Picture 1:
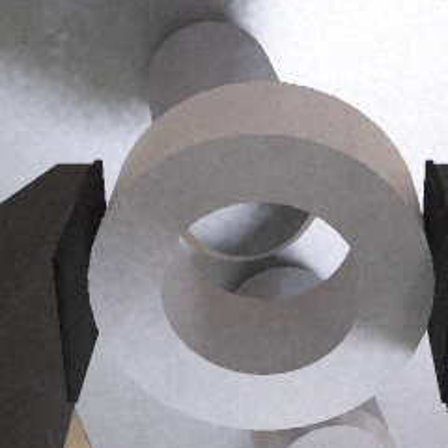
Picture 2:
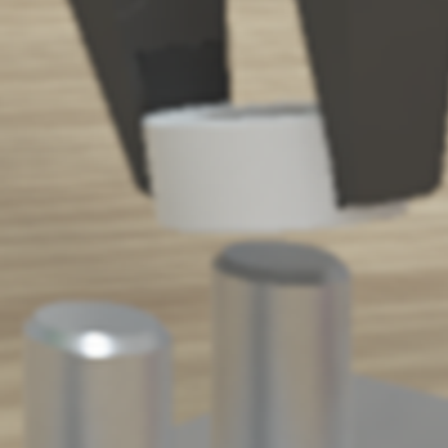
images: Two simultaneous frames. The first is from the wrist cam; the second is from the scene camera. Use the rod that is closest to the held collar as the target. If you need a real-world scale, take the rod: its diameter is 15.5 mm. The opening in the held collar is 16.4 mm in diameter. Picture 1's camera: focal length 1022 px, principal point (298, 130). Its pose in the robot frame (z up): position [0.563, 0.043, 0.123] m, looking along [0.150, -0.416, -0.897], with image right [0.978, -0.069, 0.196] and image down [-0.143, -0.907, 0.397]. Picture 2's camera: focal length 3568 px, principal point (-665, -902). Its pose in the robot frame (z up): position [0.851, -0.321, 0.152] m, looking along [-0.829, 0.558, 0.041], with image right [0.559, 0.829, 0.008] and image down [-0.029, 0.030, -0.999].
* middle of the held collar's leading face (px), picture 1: (265, 223)
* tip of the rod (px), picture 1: (248, 197)
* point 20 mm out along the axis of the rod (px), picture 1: (287, 315)
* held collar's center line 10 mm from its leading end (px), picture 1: (262, 281)
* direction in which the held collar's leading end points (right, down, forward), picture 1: [0.00, -0.40, 0.92]
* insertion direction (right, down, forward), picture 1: [-0.20, -0.40, 0.90]
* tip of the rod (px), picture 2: (280, 255)
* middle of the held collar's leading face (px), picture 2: (283, 217)
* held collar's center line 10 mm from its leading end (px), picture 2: (270, 126)
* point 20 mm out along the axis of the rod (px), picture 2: (279, 76)
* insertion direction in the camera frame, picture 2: [-0.01, 1.00, -0.04]
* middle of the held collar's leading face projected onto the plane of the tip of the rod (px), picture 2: (283, 257)
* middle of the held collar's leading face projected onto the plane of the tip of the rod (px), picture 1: (257, 200)
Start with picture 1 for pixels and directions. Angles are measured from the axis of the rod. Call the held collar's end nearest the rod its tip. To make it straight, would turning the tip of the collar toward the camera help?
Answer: Yes
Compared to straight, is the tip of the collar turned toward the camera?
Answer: No
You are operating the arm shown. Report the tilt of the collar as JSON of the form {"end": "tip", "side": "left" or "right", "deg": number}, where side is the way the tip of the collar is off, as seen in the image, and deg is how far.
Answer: {"end": "tip", "side": "right", "deg": 11}
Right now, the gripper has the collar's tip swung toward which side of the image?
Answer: Right
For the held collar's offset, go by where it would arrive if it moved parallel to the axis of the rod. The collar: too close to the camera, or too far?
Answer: Too far
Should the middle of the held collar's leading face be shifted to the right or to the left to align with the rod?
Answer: left
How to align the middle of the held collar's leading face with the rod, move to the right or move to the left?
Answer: left
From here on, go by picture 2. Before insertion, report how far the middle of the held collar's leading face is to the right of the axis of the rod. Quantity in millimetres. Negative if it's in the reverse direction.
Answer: 0.3
